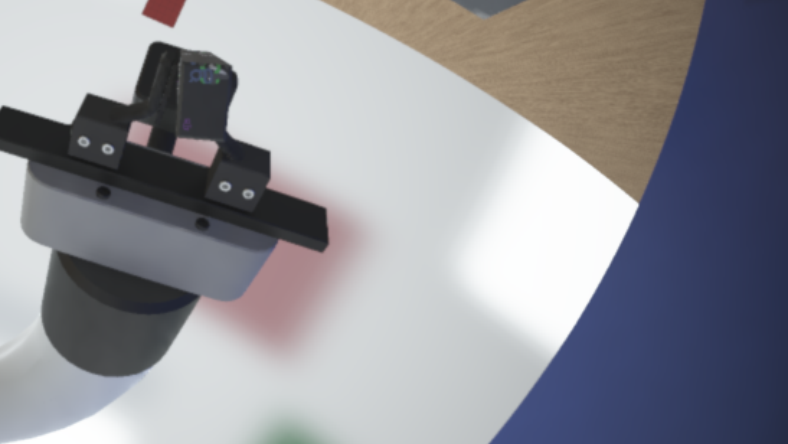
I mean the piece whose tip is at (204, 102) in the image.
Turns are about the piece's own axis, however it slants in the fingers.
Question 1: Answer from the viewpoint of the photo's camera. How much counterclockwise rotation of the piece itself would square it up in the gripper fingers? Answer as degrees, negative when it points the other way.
-13
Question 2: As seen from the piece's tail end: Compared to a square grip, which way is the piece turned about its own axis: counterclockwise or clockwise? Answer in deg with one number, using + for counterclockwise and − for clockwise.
-13
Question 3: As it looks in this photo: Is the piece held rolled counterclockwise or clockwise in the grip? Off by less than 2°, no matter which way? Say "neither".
Counterclockwise
